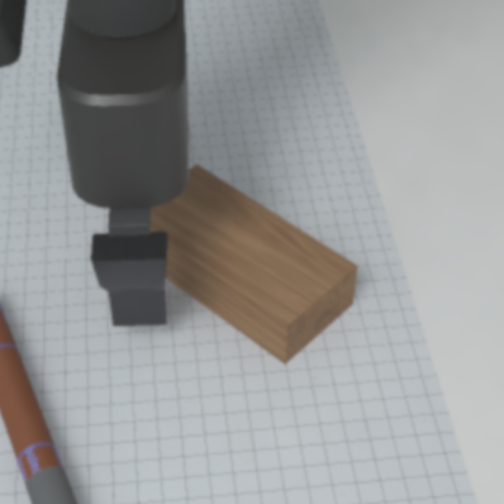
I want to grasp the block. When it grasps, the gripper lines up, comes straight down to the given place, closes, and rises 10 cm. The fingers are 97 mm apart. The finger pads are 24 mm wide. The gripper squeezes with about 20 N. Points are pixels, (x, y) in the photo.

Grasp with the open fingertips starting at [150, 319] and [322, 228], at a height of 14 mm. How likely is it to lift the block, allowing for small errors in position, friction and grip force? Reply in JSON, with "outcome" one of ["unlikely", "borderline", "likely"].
{"outcome": "likely"}
